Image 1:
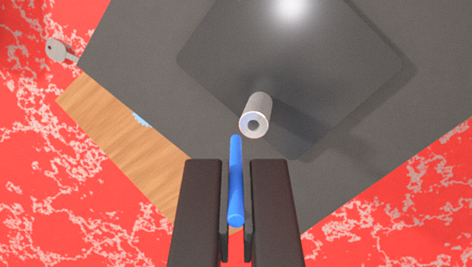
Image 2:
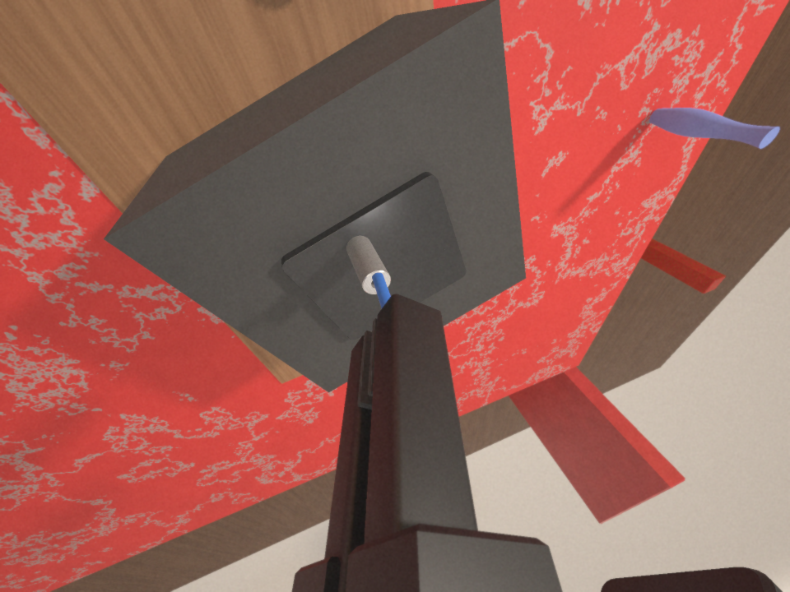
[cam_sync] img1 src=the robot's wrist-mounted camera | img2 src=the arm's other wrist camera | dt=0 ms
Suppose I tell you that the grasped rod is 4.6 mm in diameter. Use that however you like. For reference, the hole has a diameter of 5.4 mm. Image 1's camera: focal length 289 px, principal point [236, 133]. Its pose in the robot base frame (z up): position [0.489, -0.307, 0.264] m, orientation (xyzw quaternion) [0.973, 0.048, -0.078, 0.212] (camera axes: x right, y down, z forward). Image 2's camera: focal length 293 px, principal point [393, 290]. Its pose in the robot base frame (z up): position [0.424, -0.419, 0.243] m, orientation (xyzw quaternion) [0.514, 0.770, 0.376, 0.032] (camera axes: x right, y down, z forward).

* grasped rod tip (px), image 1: [236, 139]
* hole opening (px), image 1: [253, 125]
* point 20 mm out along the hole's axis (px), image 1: [247, 145]
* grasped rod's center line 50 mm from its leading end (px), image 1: [236, 216]
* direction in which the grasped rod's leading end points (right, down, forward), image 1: [0.00, -0.40, 0.92]
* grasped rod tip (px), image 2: [377, 275]
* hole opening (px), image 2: [377, 283]
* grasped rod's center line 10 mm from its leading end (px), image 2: [383, 294]
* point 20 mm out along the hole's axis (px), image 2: [392, 314]
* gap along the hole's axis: 5.2 mm
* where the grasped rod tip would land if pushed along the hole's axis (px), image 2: [373, 268]
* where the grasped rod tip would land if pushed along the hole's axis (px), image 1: [238, 134]
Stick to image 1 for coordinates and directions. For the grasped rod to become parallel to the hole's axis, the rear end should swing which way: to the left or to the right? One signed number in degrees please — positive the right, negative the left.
-9
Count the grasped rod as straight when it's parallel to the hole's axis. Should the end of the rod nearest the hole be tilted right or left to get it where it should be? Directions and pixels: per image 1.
right
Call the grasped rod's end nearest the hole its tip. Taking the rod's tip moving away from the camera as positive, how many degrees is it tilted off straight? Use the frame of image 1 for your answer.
4°
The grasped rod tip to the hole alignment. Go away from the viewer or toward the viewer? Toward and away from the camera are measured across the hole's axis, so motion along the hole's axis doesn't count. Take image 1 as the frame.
toward
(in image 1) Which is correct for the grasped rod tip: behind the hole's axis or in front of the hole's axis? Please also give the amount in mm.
behind, 6.5 mm
